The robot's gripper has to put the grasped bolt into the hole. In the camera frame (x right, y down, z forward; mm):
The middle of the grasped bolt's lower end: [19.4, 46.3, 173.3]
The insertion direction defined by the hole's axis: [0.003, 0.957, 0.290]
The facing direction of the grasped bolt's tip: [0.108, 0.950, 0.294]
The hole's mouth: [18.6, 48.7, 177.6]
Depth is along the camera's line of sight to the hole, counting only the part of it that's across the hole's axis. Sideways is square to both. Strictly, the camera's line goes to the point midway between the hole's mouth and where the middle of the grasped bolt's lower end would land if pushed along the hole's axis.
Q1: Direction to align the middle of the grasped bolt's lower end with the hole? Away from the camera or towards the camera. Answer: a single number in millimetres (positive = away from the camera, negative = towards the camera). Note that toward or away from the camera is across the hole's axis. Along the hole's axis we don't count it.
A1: 3

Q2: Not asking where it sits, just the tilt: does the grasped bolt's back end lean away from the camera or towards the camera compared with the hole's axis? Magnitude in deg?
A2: 1 deg towards

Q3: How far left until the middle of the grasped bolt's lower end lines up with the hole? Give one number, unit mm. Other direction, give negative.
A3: 1

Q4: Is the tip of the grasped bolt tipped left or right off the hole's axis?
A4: Right
